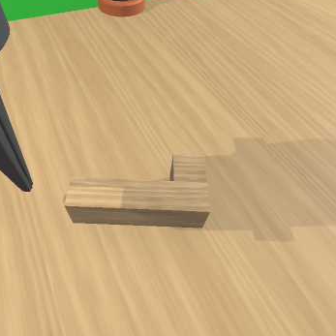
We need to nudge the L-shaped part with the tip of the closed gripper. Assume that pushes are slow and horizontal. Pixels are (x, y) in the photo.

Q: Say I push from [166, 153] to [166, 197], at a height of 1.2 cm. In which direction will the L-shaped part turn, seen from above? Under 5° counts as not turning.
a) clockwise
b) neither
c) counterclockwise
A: a
